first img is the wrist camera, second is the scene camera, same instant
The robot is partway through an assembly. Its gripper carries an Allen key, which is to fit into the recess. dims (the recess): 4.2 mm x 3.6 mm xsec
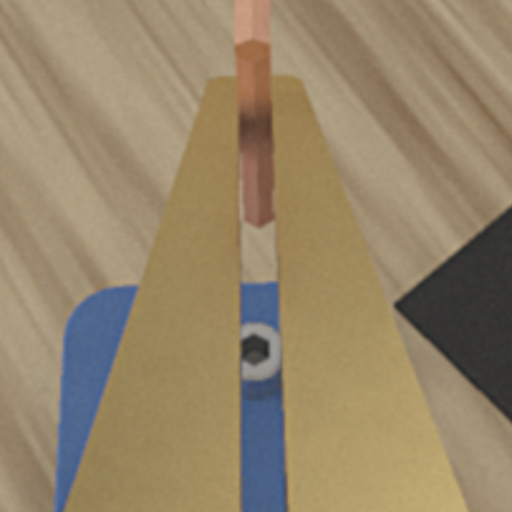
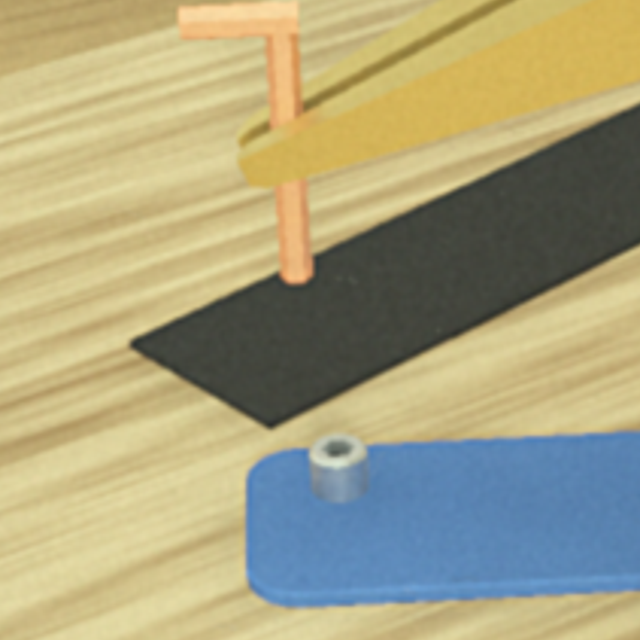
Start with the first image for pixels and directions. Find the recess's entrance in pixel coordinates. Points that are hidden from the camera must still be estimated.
(254, 349)

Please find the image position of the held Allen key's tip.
(258, 214)

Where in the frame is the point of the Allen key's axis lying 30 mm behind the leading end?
(252, 41)

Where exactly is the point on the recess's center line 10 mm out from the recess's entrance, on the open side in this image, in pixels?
(252, 306)

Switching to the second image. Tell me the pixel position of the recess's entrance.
(338, 448)

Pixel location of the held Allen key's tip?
(296, 276)

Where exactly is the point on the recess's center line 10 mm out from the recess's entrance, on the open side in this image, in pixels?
(334, 375)

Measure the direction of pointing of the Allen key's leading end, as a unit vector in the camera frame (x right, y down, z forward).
[0.03, 0.75, 0.66]

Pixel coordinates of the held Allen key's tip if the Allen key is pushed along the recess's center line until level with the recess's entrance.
(307, 446)

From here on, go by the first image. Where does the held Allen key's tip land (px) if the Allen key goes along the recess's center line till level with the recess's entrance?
(261, 319)

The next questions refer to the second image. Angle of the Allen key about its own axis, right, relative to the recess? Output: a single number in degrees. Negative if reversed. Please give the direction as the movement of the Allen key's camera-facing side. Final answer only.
0

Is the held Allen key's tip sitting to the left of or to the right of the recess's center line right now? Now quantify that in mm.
left, 3.7 mm

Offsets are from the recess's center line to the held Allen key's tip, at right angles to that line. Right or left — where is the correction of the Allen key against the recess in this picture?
Right

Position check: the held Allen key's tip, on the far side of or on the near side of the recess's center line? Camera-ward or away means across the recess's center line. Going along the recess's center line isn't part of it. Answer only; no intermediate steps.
far side

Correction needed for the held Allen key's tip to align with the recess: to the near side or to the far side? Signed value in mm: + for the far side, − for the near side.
-0.9

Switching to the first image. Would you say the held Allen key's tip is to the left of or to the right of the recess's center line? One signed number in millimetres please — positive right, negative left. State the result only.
+0.9
